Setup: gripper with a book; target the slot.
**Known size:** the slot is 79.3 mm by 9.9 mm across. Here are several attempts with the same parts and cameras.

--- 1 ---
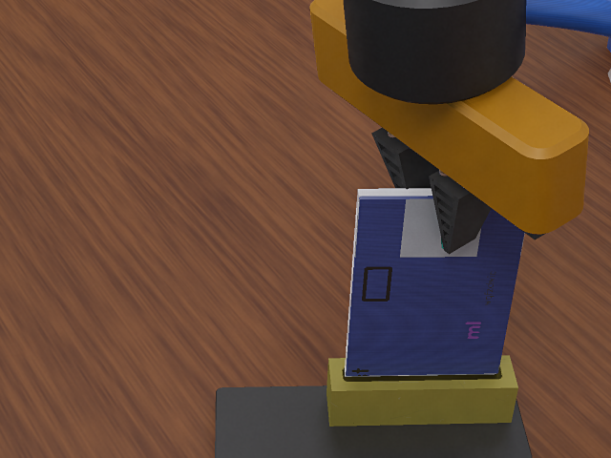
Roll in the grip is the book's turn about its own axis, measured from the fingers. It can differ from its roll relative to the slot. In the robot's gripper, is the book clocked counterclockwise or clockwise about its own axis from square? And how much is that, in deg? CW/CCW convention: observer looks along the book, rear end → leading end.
clockwise, 31°

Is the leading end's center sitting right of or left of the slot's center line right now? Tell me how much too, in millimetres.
left, 0.5 mm
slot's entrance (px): (422, 372)
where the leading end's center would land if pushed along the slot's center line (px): (421, 372)

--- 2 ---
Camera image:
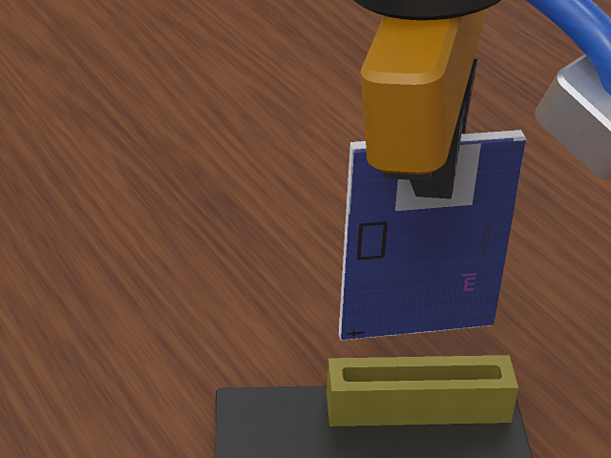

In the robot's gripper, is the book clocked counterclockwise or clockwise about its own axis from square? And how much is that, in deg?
counterclockwise, 24°

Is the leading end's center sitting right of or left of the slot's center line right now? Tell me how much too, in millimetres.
left, 5.4 mm
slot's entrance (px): (422, 372)
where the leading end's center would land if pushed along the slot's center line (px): (412, 366)

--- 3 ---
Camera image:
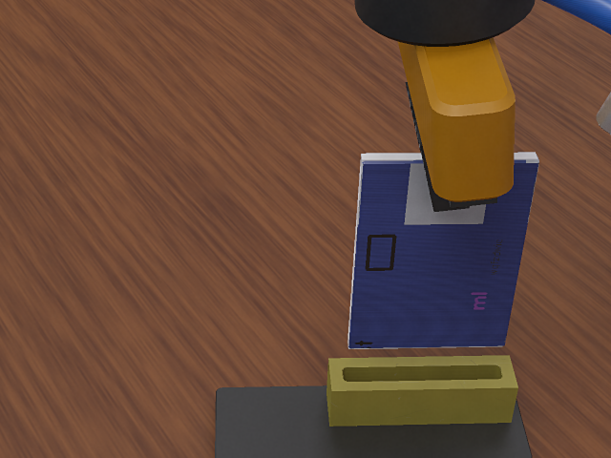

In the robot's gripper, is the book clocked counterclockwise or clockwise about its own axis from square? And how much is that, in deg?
0°

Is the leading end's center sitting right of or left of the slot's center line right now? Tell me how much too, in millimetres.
0.0 mm
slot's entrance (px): (422, 372)
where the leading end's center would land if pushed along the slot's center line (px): (422, 372)

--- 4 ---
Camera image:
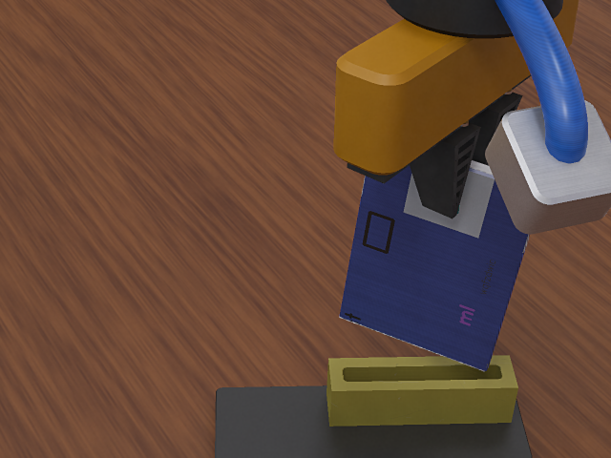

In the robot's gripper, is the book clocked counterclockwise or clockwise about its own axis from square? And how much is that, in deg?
counterclockwise, 16°

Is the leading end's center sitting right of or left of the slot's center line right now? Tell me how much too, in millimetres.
left, 6.4 mm
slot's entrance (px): (422, 372)
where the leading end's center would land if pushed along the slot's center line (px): (409, 370)

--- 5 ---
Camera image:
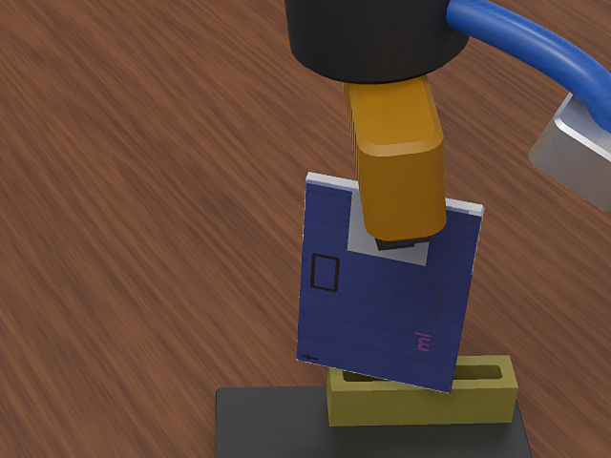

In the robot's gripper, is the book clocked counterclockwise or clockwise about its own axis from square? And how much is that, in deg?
clockwise, 18°

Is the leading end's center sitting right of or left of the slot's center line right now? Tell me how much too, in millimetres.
left, 23.7 mm
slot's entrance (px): (422, 372)
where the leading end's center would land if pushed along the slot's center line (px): (372, 386)

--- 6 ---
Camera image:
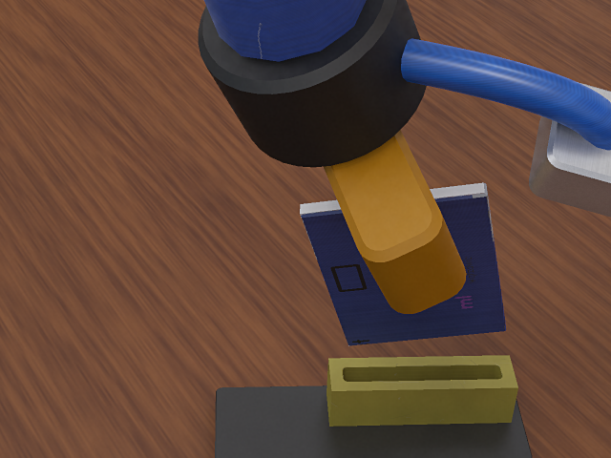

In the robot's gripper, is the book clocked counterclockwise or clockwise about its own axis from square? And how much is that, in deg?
clockwise, 18°

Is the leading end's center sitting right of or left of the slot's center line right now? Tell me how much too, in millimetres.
left, 0.6 mm
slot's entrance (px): (422, 372)
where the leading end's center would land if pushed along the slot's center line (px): (421, 372)

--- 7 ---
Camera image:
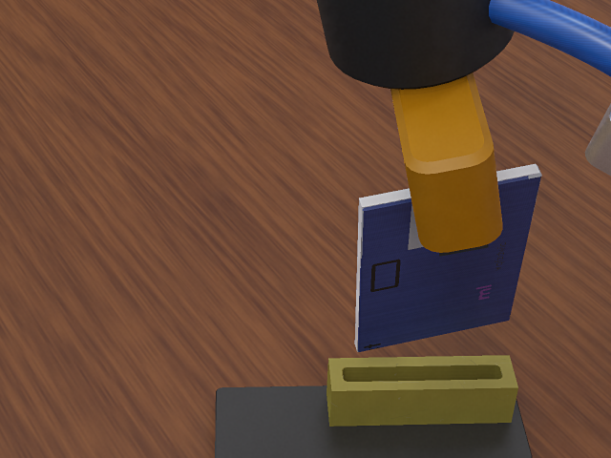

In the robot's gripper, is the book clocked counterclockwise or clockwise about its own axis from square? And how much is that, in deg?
counterclockwise, 10°

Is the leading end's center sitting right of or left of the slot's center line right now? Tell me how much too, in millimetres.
right, 2.2 mm
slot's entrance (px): (422, 372)
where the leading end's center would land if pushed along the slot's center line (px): (427, 370)

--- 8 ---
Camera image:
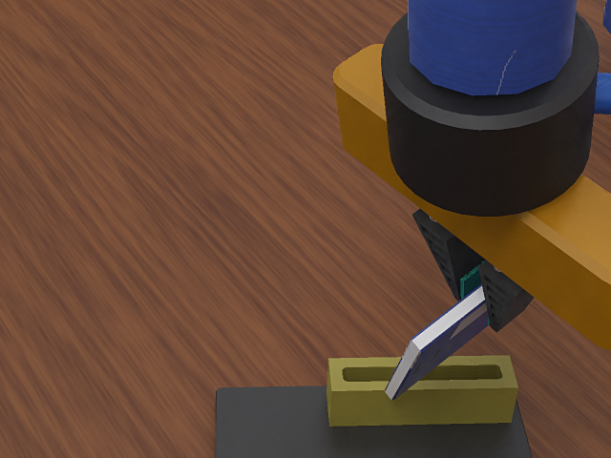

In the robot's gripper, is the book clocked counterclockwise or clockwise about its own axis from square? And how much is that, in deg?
clockwise, 4°

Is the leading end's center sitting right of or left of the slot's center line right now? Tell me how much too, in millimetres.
right, 11.0 mm
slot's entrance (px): (422, 372)
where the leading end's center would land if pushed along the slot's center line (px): (444, 374)
